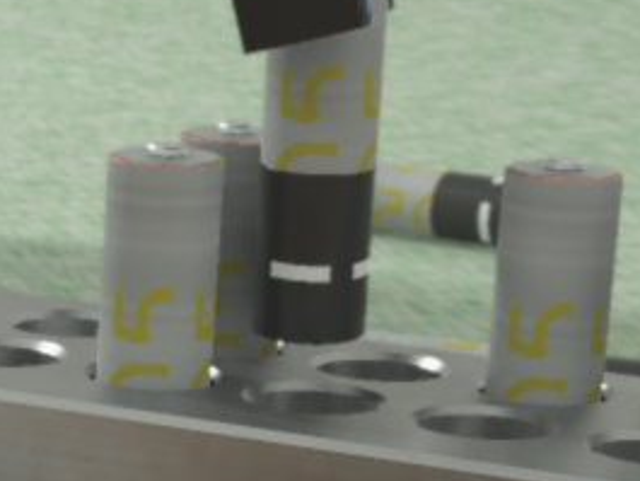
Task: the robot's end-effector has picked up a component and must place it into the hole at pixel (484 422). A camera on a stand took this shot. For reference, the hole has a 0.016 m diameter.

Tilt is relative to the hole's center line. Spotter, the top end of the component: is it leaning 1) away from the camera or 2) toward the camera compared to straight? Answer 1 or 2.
2
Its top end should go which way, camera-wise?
Away from the camera.
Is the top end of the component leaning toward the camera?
Yes
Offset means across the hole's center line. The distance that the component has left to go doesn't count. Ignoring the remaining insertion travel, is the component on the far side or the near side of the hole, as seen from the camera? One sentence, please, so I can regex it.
It is on the far side.
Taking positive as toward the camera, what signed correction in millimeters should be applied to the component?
+24.0 mm
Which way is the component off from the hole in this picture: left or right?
left
